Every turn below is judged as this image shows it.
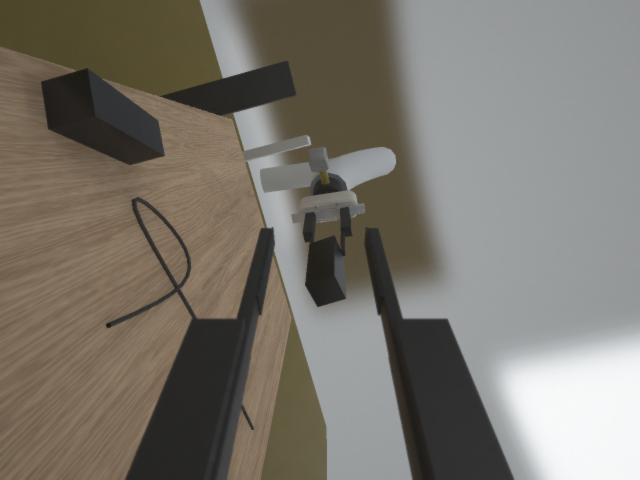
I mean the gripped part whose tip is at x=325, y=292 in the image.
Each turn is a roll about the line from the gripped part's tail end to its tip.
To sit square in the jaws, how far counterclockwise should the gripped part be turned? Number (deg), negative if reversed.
-12.7
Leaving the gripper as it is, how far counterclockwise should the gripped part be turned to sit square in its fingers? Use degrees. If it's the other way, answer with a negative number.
-12.7
